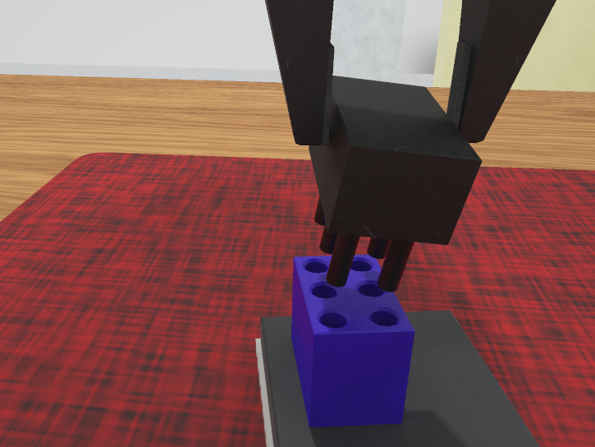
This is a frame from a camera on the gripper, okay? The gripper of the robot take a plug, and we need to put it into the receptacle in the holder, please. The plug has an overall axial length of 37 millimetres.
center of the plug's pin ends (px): (352, 250)
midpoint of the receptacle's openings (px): (347, 289)
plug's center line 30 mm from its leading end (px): (384, 142)
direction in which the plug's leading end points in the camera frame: [-0.12, 0.84, 0.53]
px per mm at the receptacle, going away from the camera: 2.1
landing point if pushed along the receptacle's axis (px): (349, 288)
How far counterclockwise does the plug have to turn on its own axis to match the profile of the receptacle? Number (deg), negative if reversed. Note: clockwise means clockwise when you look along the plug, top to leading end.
2
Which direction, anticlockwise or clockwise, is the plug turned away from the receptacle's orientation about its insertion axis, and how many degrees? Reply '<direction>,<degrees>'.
clockwise,2
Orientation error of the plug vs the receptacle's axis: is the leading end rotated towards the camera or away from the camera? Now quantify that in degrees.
away, 7°
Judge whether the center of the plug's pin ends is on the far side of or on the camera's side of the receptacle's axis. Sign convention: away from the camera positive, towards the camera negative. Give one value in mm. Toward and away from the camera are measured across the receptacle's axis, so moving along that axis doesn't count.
0.5
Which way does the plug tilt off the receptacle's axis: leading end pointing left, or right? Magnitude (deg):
left, 10°
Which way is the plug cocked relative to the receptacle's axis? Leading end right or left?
left
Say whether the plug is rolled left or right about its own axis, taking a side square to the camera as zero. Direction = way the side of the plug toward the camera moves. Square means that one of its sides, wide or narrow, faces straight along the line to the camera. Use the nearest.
right
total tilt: 12°
